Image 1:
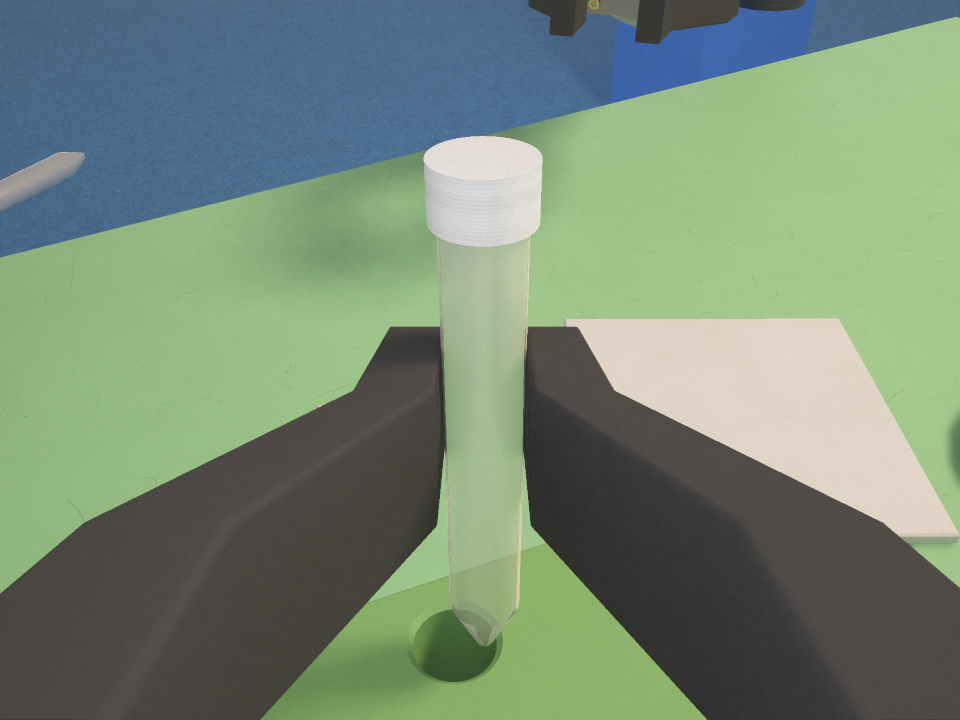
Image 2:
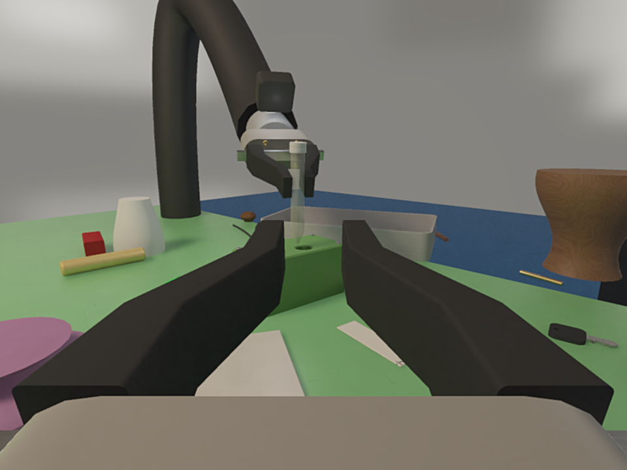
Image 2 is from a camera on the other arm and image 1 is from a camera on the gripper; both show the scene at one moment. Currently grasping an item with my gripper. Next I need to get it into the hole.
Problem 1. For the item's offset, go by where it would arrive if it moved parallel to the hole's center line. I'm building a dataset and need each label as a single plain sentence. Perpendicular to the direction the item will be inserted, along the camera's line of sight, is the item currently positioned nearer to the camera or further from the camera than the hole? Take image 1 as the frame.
It is positioned nearer to the camera.
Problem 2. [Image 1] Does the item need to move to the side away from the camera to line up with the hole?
Yes
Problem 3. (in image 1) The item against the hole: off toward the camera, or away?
toward the camera
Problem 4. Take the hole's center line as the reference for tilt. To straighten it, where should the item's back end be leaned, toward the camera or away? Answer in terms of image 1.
It should be leaned toward the camera.
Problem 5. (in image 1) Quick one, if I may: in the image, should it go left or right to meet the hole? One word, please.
left
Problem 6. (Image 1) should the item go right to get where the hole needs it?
no
